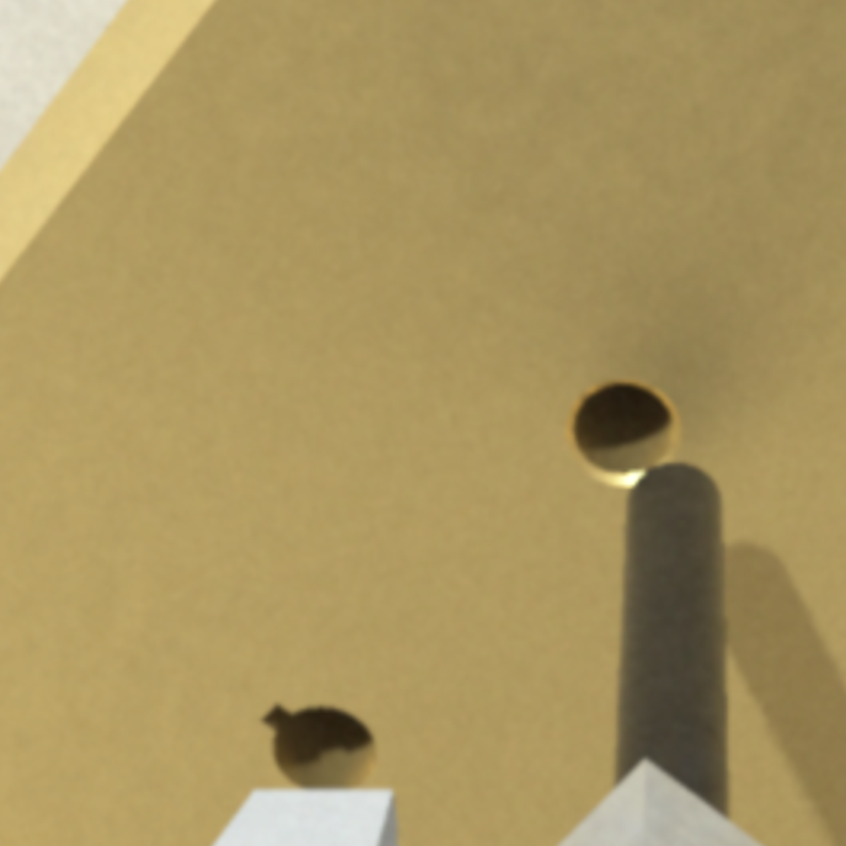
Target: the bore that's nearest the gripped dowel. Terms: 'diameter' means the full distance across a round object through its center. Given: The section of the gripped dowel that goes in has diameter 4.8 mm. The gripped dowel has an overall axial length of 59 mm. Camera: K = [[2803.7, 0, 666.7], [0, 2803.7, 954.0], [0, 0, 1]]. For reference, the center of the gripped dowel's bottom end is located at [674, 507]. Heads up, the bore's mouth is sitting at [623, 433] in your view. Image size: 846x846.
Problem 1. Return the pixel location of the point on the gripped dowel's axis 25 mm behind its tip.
[671, 767]

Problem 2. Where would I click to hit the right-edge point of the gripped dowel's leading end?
[722, 509]

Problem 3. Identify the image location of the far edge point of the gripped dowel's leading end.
[672, 551]

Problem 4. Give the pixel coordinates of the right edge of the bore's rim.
[673, 435]

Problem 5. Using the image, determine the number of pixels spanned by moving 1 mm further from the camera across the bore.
17.9

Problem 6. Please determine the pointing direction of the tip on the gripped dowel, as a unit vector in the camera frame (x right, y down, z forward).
[0.01, -0.57, 0.82]

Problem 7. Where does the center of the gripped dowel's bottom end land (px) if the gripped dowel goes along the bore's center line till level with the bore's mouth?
[675, 448]

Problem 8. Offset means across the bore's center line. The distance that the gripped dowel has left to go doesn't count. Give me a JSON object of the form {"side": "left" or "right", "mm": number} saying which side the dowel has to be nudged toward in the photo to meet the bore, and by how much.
{"side": "left", "mm": 2.7}

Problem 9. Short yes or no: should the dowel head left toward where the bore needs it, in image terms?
Yes

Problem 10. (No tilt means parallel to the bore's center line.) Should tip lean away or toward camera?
toward

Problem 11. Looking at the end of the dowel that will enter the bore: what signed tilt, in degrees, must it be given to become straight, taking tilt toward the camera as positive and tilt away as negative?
2.1°

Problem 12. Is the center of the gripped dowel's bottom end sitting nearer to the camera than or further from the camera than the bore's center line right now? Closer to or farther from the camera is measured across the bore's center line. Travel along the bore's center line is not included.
Further
